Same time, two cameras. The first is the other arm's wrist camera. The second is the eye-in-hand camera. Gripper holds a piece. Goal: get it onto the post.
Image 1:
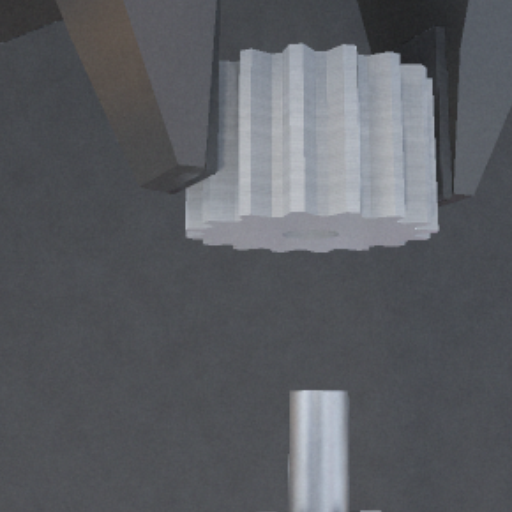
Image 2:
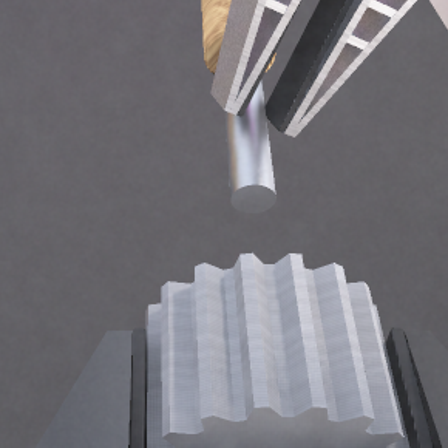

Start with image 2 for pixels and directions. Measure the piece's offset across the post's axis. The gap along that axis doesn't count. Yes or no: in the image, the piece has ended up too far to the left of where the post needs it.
Yes
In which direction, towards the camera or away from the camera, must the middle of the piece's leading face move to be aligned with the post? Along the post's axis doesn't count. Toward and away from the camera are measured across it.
towards
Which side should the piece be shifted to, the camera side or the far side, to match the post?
The camera side, 3 mm.
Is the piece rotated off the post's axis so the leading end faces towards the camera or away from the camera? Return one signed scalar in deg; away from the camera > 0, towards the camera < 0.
0
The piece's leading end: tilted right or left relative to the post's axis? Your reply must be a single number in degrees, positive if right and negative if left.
-1
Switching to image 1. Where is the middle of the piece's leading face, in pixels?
[310, 234]
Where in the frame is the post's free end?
[318, 391]
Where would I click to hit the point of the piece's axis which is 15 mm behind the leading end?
[309, 133]
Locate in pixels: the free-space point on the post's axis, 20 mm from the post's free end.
[318, 245]
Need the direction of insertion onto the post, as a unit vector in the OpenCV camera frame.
[0.00, 0.97, -0.23]
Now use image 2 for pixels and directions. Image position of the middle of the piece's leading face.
[259, 320]
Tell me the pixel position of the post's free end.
[253, 199]
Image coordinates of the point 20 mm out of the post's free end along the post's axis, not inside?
[263, 299]
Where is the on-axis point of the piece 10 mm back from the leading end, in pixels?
[266, 380]
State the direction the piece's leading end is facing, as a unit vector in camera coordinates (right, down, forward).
[0.00, -0.67, 0.74]
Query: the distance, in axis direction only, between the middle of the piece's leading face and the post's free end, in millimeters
22
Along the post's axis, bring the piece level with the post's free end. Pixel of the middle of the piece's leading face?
[249, 209]
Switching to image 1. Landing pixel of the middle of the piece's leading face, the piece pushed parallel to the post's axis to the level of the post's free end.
[311, 391]
